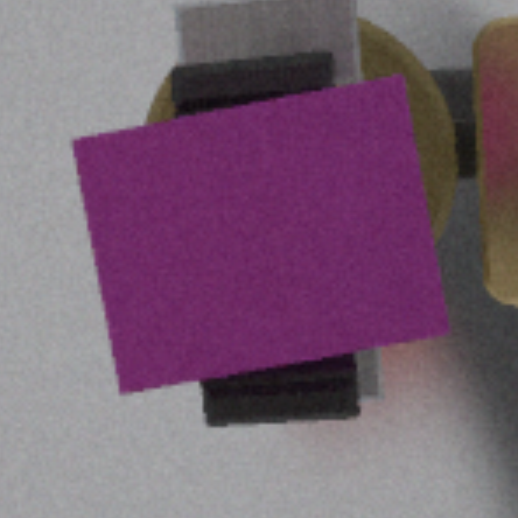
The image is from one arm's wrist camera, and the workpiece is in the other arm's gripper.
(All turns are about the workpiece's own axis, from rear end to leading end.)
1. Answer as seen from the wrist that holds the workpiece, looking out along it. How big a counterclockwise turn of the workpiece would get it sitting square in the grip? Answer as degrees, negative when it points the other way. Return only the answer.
5.3
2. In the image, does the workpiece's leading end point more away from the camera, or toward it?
Toward
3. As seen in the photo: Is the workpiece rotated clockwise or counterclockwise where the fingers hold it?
Counterclockwise
